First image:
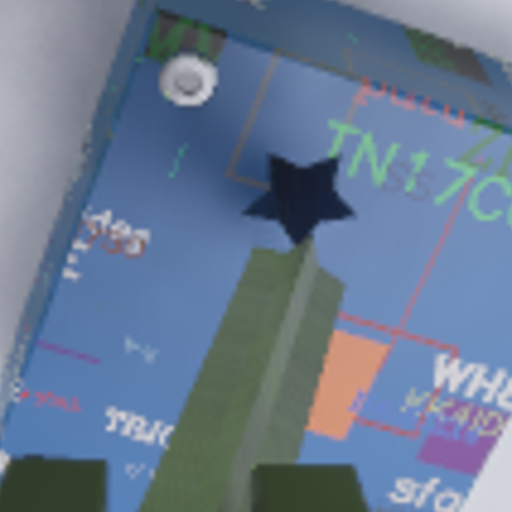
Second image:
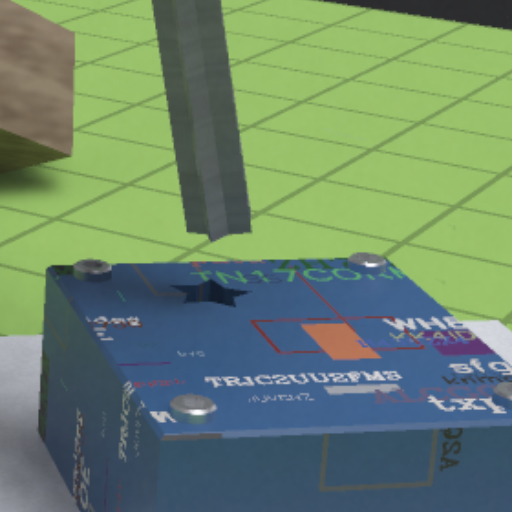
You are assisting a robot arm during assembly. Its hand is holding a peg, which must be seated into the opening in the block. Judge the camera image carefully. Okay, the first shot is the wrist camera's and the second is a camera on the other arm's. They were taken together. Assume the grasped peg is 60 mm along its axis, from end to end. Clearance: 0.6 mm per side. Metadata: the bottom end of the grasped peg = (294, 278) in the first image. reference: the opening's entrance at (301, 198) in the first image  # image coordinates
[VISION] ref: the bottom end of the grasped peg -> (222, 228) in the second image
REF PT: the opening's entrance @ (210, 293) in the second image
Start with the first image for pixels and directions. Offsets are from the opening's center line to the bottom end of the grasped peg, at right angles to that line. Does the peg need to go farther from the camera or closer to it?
Closer to the camera, by 3.1 mm.
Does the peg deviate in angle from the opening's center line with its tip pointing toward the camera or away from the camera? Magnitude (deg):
Away, 6 degrees
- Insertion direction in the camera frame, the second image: [-0.04, 0.97, 0.26]
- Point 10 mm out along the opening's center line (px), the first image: (309, 242)
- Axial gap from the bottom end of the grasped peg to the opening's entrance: 10.8 mm
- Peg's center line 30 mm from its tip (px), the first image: (238, 434)
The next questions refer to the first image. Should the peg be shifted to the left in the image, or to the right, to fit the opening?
It should be shifted to the right.
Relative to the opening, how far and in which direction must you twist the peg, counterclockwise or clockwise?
Twist it 19° clockwise.
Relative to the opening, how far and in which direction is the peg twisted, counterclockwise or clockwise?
It's twisted 19° counterclockwise.
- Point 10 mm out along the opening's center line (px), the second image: (215, 225)
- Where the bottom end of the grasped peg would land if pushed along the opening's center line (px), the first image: (286, 228)
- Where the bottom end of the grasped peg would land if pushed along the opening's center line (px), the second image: (217, 302)
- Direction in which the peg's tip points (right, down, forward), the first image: [0.22, -0.29, 0.93]
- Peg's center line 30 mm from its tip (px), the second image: (192, 21)
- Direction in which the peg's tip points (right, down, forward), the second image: [0.17, 0.94, 0.31]
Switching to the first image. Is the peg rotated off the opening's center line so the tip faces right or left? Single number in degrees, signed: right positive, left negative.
11
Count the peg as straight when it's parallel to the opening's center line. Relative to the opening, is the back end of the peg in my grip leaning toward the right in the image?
No
